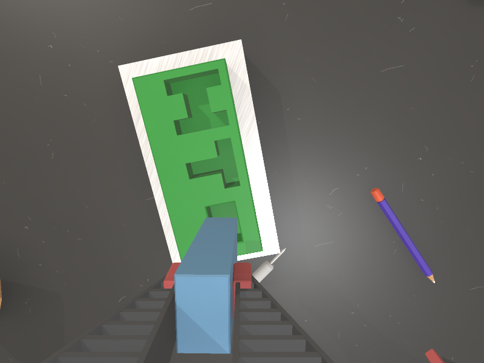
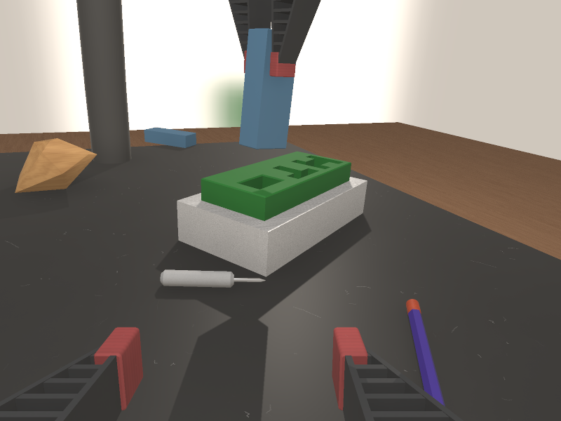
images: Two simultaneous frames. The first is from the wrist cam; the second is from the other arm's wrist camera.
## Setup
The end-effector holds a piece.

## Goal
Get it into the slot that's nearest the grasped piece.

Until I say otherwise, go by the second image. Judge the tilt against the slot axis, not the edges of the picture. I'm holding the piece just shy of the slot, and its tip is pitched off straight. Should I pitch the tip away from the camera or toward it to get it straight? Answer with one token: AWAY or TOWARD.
AWAY
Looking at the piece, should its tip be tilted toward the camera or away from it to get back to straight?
away
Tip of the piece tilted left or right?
Left
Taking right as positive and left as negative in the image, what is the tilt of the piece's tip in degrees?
-3.4°
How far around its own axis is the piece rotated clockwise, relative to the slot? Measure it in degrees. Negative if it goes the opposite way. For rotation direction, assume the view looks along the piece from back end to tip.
11.2
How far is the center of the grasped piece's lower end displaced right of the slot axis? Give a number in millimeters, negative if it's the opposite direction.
0.1
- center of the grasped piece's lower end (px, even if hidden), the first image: (221, 240)
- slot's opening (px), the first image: (224, 224)
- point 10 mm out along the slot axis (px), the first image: (223, 230)
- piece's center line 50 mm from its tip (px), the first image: (211, 279)
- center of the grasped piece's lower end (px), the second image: (262, 146)
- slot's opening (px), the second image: (261, 181)
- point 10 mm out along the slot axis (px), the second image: (261, 168)
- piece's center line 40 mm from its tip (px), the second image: (268, 88)
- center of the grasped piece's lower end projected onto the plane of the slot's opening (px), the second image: (261, 181)
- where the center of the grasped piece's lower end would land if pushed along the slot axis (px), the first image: (224, 224)
